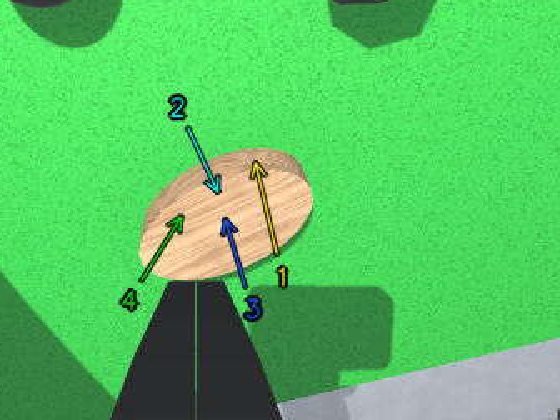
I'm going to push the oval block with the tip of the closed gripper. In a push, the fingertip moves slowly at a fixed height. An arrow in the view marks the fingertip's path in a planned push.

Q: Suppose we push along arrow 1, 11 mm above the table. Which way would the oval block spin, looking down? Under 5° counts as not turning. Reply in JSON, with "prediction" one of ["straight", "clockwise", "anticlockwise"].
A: {"prediction": "anticlockwise"}
